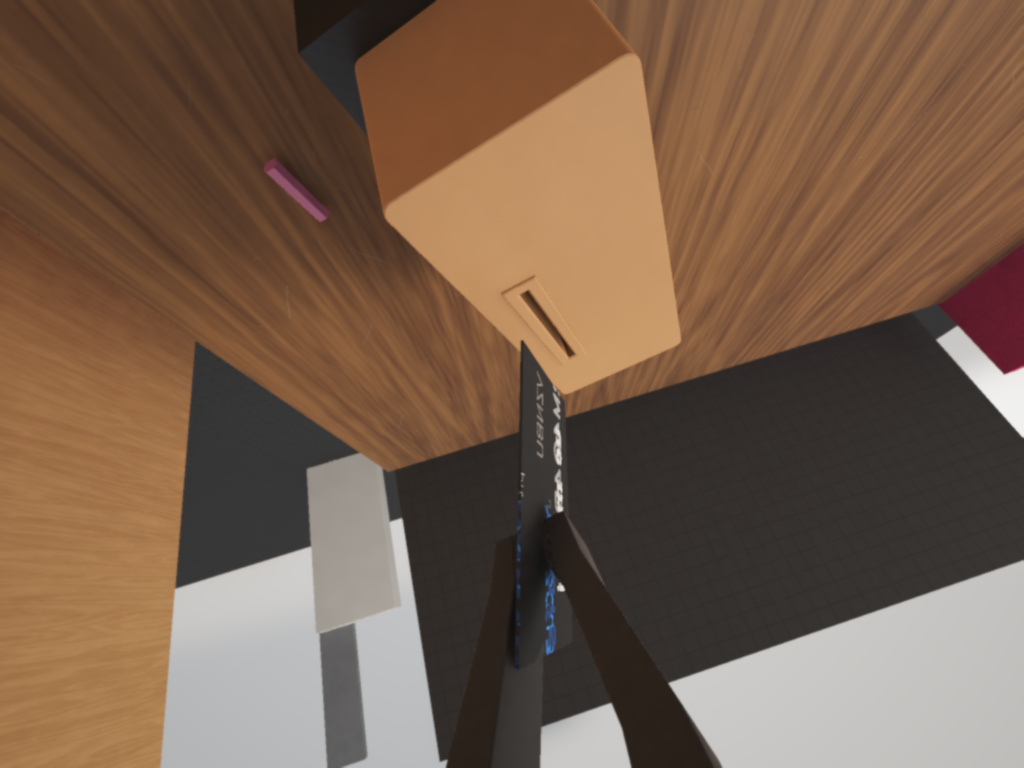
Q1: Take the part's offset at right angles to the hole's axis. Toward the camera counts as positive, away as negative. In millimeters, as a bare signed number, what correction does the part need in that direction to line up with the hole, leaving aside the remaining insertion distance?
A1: 1.2
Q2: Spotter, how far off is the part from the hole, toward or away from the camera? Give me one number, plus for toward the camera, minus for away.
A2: -1.2 mm
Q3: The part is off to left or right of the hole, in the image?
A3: Left
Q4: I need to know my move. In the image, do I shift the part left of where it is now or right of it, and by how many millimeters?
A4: Right of it, 7.9 mm
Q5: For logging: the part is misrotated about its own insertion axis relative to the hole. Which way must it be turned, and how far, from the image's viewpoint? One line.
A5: counterclockwise 4 degrees
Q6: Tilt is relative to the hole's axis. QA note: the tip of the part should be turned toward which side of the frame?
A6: Left
